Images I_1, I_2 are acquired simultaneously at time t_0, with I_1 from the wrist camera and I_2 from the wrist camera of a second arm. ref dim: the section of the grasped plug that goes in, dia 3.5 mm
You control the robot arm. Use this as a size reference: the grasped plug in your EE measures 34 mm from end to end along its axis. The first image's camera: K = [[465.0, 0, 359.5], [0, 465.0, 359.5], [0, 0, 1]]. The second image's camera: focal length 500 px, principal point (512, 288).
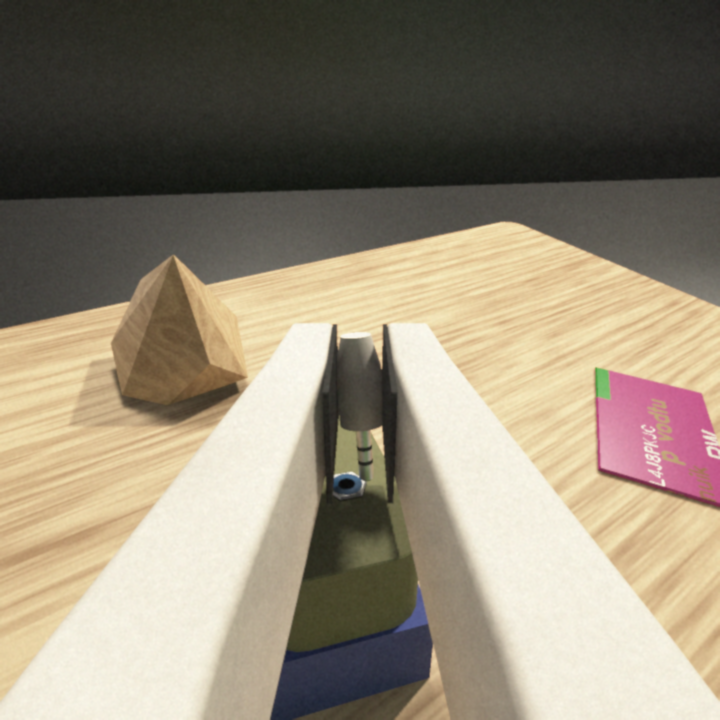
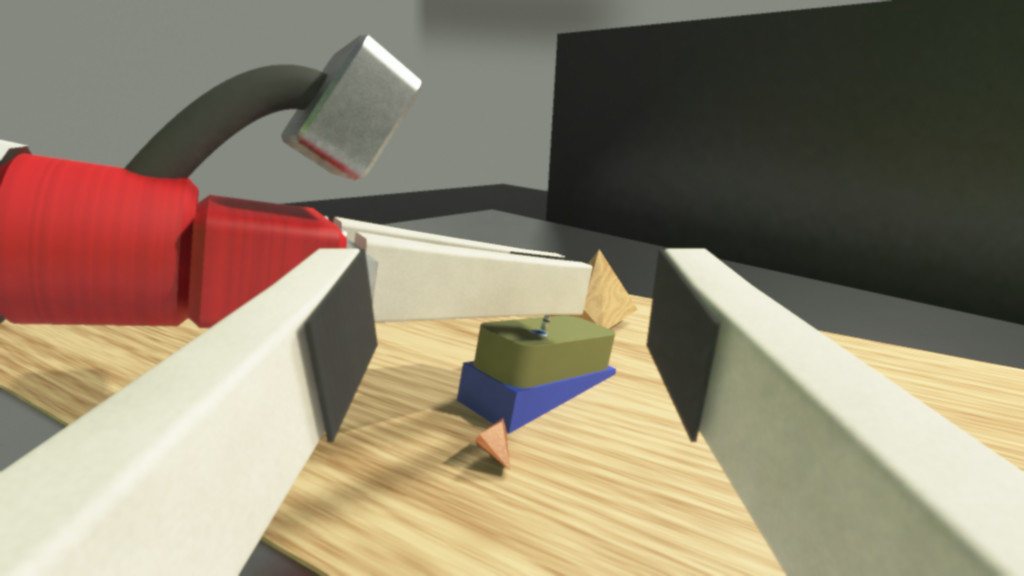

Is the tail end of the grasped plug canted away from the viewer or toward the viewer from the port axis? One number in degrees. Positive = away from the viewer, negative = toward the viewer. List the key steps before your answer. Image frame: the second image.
If it were straight, the grasped plug would be seen about 75° from end-on
It's seen about 86° from end-on
Its tail end leans 86 - 75 = 11° away from the viewer, so its tip points toward the viewer
Answer: +11
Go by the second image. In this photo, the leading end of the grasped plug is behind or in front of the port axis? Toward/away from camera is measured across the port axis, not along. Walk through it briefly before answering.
The second image: tip at (543, 329), port at (539, 331)
The first image: tip at (366, 478), port at (346, 483)
Let g be the gap along the axis, d the offset away from the second image's camera, and s the offset to the right in the second image
s ≈ 1.8 mm
In the second image it looks 1.3 mm out along the axis: 0.97 g + 0.26 d = 1.3
In the first image it looks 4.8 mm across the axis (right is positive): -0.79 d + 0.62 s = 4.8
Solving: g = 2.6 mm, d = -4.7 mm
Answer: in front
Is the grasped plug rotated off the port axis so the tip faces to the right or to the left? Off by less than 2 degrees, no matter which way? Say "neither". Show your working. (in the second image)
Tip at (543, 329)
10 mm back along its center line: (549, 310)
If it were straight, that would be at (547, 310)
The difference has a component of 2.6 px to the right
At about 2.1 px/mm, that's 2.6 / 2.1 = 1.2 mm
Its tail end leans asin(1.2 / 10) = 7° that way, so its tip points to the left
Answer: left
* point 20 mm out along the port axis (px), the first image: (345, 412)
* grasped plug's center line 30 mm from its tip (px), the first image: (357, 355)
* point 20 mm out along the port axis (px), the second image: (546, 292)
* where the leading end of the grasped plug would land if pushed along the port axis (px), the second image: (542, 335)
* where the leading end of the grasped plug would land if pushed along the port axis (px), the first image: (366, 487)
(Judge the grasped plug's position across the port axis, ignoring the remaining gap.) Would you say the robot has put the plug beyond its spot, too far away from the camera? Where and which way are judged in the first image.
No
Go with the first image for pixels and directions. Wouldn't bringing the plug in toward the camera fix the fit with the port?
No
